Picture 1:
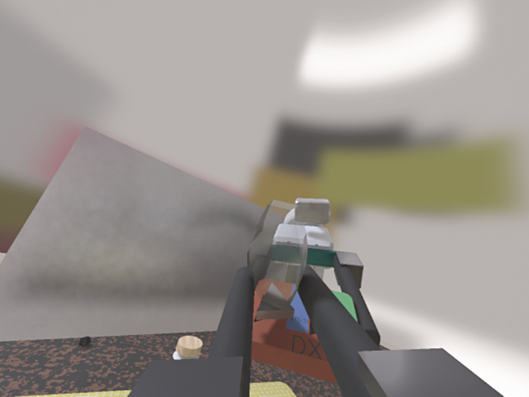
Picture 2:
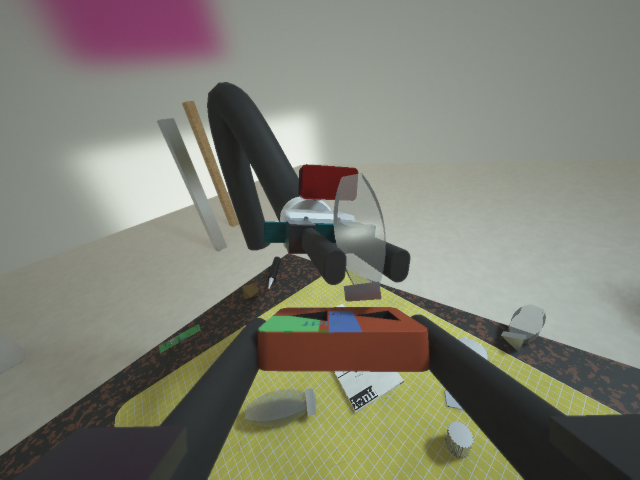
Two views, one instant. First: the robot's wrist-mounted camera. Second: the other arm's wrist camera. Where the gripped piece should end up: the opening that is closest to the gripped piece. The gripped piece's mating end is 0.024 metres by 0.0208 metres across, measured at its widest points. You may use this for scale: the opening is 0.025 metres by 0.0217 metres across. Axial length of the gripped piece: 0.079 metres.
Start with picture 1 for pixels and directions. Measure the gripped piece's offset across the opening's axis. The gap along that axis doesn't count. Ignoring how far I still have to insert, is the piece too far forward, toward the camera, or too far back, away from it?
It's too far forward.
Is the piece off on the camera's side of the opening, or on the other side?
the camera's side
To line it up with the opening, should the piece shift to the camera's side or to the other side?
the other side
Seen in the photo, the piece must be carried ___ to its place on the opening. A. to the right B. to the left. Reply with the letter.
B
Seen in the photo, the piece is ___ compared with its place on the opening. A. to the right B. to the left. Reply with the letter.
A
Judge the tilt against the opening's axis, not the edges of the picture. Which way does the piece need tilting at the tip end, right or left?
Right
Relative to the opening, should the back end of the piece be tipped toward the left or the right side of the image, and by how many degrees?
Toward the left side, 3 degrees
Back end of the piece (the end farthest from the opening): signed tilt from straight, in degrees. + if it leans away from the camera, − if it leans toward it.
-9°
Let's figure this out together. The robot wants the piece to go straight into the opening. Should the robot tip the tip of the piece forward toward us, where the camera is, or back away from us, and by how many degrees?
Forward toward us, 9 degrees.
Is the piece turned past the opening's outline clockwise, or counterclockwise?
clockwise
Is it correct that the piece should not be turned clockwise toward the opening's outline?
Yes
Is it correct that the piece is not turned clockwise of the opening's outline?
No
